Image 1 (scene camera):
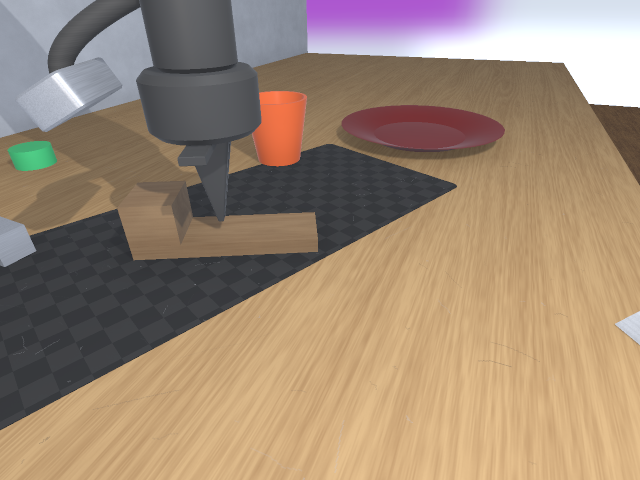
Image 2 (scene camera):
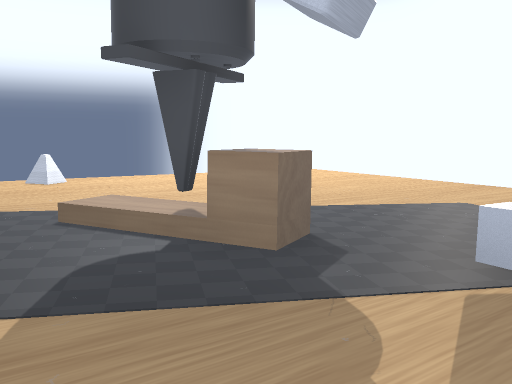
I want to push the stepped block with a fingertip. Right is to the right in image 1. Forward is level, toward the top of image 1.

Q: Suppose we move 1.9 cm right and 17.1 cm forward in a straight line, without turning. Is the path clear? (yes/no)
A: no
